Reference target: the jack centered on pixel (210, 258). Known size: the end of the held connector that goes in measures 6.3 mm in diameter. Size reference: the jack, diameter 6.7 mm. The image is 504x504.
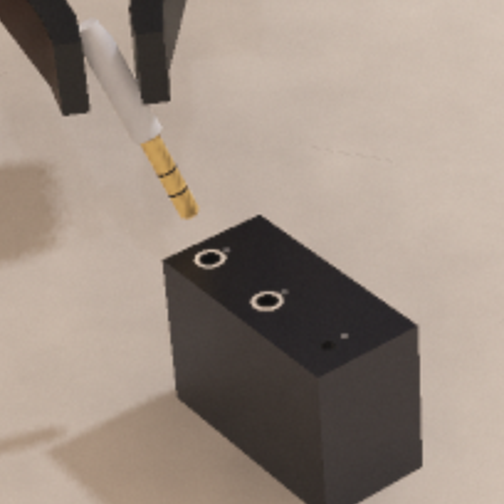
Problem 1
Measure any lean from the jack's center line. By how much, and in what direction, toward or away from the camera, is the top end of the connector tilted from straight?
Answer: 5° away from the camera
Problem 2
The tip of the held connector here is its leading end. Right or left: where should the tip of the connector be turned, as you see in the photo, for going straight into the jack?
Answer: left
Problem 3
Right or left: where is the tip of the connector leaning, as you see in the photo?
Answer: right
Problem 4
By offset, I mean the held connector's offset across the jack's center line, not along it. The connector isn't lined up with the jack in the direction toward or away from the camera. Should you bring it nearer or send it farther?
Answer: Nearer
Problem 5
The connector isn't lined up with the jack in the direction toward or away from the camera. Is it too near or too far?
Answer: Too far
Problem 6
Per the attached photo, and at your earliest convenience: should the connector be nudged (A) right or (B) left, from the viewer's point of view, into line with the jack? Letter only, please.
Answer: A
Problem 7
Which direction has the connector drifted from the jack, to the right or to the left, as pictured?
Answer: It has drifted to the left.
